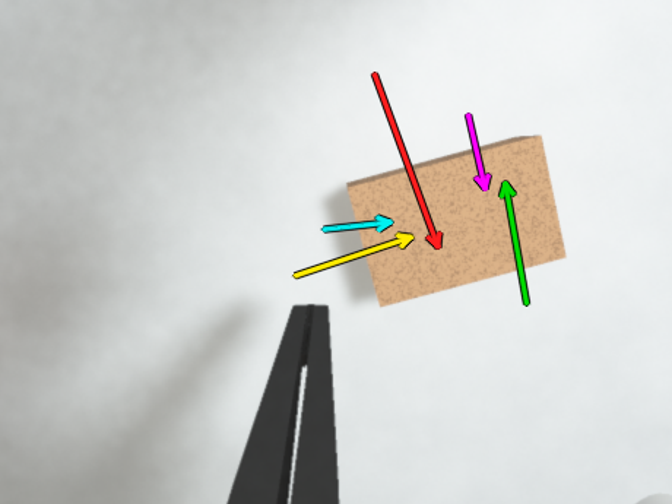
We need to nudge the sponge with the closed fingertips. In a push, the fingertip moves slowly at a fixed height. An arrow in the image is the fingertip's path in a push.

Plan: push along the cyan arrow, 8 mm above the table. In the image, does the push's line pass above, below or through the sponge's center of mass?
Through it

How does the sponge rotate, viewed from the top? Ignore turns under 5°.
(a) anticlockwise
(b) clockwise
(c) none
c
